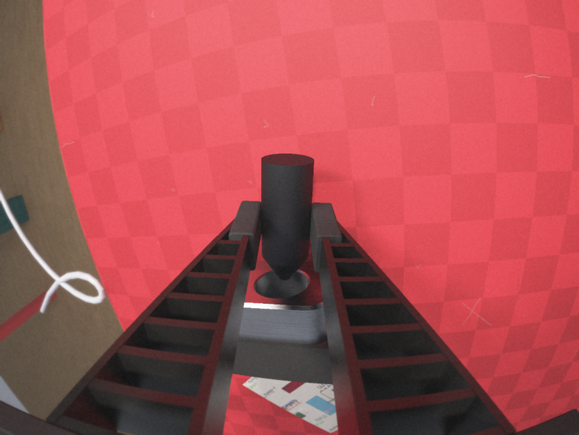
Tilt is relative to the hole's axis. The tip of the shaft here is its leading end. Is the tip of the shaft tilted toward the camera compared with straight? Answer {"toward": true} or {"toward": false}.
{"toward": false}
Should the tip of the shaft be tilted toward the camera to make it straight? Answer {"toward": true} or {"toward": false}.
{"toward": true}
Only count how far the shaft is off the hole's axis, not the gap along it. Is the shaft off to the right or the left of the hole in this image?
The right
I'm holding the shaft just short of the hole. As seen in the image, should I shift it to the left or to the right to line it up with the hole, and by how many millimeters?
To the left, 1.7 mm
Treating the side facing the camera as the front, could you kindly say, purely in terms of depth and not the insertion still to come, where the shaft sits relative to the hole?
Behind it
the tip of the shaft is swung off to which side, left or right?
left
